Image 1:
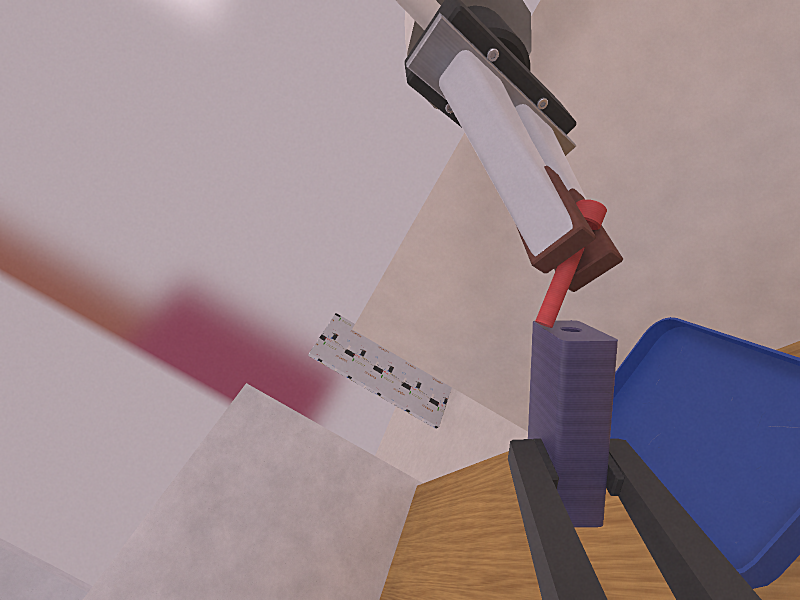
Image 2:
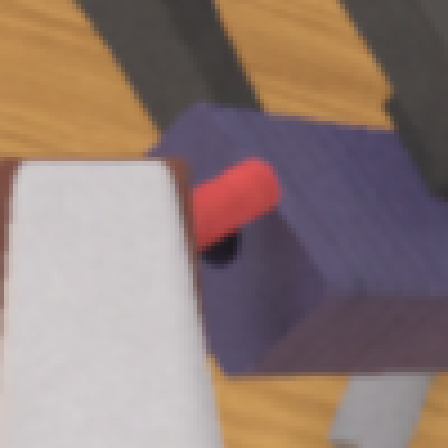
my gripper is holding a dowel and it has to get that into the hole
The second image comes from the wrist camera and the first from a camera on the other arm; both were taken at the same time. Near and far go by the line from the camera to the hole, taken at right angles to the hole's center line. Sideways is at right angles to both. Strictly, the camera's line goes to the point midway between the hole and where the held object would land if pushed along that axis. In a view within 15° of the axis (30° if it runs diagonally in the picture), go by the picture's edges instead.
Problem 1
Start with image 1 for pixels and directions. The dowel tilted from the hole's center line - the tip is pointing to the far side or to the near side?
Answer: near side
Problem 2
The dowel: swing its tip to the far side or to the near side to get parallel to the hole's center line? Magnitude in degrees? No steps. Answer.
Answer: far side, 21.2 degrees
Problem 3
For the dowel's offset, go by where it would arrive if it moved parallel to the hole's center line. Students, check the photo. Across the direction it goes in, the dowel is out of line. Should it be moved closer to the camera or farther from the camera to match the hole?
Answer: Farther
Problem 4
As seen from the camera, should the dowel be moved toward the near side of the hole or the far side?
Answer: far
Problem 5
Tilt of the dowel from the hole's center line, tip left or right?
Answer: left
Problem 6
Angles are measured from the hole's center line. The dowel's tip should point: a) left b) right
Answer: b
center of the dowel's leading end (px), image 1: (543, 324)
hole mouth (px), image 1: (570, 329)
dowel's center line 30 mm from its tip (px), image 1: (582, 228)
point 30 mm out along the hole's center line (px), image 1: (577, 221)
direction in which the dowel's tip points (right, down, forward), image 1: [-0.40, 0.92, -0.07]
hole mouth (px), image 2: (215, 241)
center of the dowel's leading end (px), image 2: (259, 184)
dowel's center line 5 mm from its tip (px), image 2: (223, 204)
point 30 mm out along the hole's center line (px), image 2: (12, 230)
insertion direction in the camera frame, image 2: [0.63, 0.01, 0.78]
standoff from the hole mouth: 2 mm
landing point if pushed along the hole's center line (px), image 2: (268, 185)
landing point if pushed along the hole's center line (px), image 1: (543, 329)
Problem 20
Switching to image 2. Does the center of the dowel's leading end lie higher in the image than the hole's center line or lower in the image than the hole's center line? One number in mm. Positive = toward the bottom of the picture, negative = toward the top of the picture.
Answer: -6
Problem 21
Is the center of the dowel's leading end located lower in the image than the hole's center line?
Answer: no
